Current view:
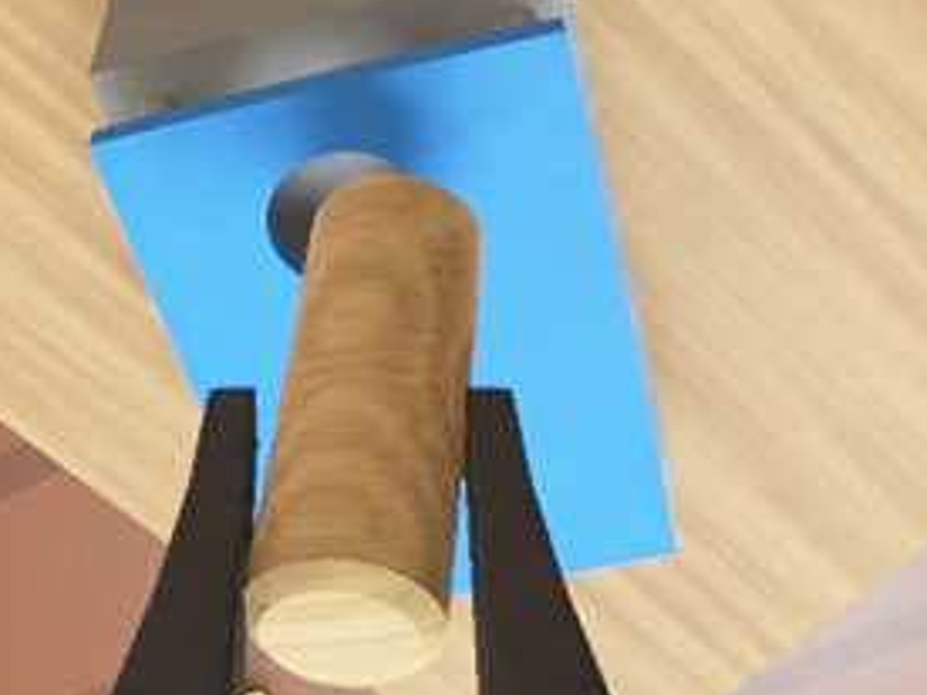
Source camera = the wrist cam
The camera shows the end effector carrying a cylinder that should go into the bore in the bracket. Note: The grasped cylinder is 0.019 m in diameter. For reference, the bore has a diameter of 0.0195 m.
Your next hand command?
Swing the cylinder's back end 6° right and 8° towards the camera, pivoting on its tip. Shift the cylinder 6 mm left and 6 mm away from the camera. Then guide it straight in.

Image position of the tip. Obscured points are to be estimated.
(399, 227)

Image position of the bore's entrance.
(347, 222)

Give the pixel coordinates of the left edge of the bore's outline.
(265, 223)

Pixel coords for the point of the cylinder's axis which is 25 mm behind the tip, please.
(376, 393)

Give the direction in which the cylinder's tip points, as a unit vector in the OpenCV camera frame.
[0.11, -0.76, 0.64]

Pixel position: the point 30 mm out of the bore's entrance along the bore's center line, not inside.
(346, 382)

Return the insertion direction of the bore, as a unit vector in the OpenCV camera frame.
[0.00, -0.67, 0.75]

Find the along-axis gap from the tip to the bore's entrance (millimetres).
10

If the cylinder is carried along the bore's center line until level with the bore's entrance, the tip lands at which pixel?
(398, 177)

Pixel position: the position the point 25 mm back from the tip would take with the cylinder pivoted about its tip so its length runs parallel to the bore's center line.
(404, 368)

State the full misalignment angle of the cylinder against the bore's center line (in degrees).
10
